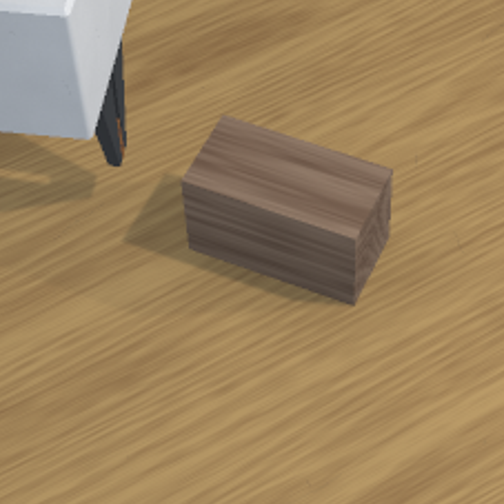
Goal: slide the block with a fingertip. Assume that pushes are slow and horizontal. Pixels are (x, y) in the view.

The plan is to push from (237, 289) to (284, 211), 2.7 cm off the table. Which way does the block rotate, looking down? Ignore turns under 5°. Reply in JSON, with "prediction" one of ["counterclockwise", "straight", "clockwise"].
{"prediction": "straight"}

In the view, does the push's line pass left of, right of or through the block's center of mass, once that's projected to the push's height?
Through it
